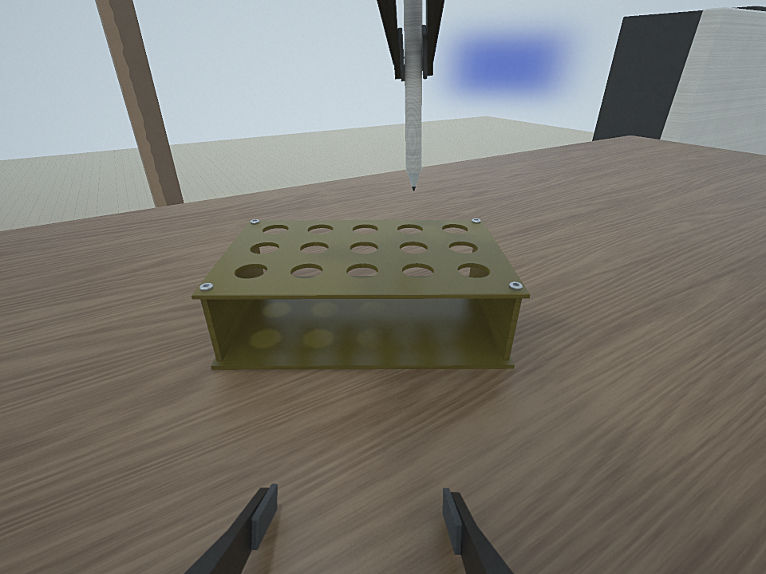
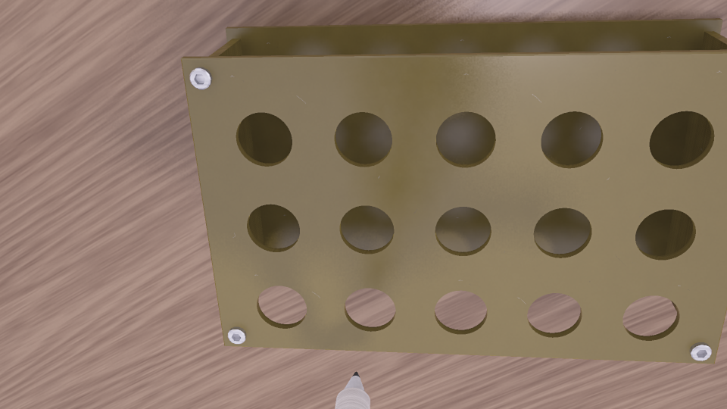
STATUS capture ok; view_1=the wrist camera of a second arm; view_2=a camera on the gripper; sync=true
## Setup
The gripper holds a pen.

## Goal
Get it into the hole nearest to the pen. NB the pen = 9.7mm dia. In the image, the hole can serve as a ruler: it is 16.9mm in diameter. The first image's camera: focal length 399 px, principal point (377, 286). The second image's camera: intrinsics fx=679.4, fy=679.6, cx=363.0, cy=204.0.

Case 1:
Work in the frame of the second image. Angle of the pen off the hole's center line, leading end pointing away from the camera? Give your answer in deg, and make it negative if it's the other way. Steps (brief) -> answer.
Leading end at (356, 372)
10 mm back along its center line: (353, 395)
If it were straight, that would be at (352, 395)
The difference has a component of 0.7 px nearer to the camera
At about 2.72 px/mm, that's 0.7 / 2.72 = 0.3 mm
Its rear end leans asin(0.3 / 10) = 2° that way, so its leading end points further from the camera
So: 2
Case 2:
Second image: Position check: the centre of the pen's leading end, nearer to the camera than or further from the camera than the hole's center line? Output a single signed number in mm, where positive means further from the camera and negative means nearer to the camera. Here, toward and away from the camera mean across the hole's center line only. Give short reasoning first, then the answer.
The second image: leading end at (356, 372), hole at (369, 310)
The first image: leading end at (413, 190), hole at (410, 228)
Let g be the gap along the axis, d the offset away from the second image's camera, and s the offset to the right in the second image
s ≈ -0.8 mm
In the second image it looks 19.0 mm out along the axis: 0.57 g + 0.82 d = 19.0
In the first image it looks 24.1 mm out along the axis: 0.93 g + 0.37 d + 0.03 s = 24.1
Solving: g = 23.1 mm, d = 7.1 mm
So: 7.1
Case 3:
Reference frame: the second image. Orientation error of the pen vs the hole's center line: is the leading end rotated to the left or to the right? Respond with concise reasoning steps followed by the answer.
Leading end at (356, 372)
10 mm back along its center line: (353, 395)
If it were straight, that would be at (352, 395)
The difference has a component of 1.5 px to the right
At about 3.5 px/mm, that's 1.5 / 3.5 = 0.4 mm
Its rear end leans asin(0.4 / 10) = 2° that way, so its leading end points to the left
So: Left
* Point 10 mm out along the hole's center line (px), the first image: (410, 214)
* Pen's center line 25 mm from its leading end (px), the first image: (413, 150)
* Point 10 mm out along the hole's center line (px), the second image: (366, 328)
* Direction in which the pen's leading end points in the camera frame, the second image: [0.06, -0.41, 0.91]
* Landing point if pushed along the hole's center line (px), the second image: (364, 327)
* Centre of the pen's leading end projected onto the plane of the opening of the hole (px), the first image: (412, 225)
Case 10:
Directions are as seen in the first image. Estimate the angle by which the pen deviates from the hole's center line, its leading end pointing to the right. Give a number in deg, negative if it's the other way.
3
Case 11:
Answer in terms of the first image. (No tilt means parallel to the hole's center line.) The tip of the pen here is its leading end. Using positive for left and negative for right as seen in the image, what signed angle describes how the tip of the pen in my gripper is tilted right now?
-3°
